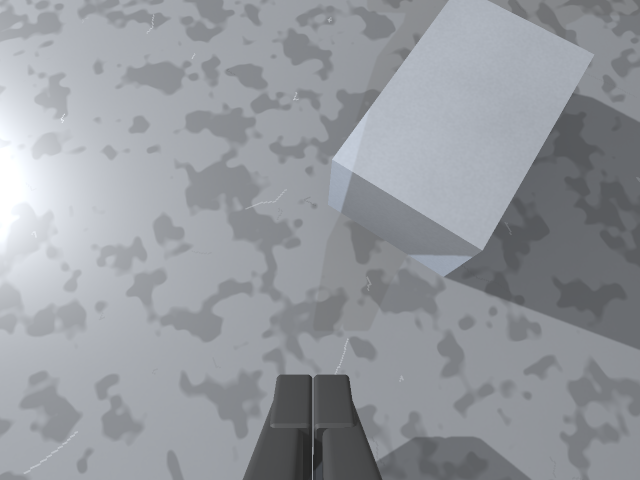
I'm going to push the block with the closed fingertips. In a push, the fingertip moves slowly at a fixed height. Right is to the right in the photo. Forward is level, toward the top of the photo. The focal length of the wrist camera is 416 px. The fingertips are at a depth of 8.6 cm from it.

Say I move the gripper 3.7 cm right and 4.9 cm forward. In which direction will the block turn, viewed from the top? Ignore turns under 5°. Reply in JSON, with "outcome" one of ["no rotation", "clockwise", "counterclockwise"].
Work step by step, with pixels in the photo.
The push goes from (312, 403) to (468, 186).
In the photo, it goes mostly up.
The center of mass is at (451, 135). Projected to the push's height, it's at (453, 130).
The push's line passes right of the center of mass.
Pushing up, right of the center of mass, turns it counterclockwise.
Answer: {"outcome": "counterclockwise"}

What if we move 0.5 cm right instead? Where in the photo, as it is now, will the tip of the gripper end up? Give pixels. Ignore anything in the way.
(335, 403)

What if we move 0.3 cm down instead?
(312, 402)
